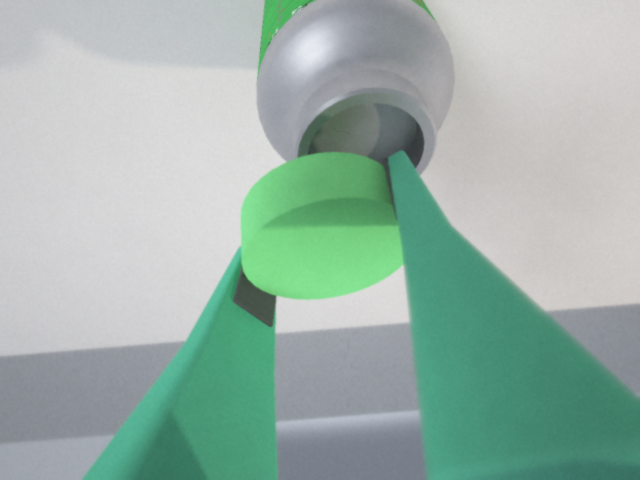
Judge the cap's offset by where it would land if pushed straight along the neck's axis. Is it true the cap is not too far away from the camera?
No

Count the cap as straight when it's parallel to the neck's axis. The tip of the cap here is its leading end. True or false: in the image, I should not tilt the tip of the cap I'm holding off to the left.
True

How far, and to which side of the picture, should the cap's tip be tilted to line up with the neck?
5.3° to the right

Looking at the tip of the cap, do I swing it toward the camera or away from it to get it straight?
Away

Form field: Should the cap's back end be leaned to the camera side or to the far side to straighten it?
The back end should be leaned 2.0° to the camera side.

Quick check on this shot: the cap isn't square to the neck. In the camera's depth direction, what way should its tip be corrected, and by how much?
Away from the camera, 2.0°

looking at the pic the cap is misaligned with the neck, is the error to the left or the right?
to the left

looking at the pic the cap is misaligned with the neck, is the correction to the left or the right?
to the right

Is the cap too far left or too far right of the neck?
left
